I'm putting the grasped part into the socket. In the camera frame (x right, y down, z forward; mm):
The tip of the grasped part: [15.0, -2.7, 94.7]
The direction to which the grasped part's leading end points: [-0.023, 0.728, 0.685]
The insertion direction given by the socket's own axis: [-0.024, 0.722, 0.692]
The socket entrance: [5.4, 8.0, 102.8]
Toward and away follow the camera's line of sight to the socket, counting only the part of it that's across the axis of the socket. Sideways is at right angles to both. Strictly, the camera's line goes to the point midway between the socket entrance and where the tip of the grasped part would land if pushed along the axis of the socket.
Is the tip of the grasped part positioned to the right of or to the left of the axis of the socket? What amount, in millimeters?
Right, 9 mm
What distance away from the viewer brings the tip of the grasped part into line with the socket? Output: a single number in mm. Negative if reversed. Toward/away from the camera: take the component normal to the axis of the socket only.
-3
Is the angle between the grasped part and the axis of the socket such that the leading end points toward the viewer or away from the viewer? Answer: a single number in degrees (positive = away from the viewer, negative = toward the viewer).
0
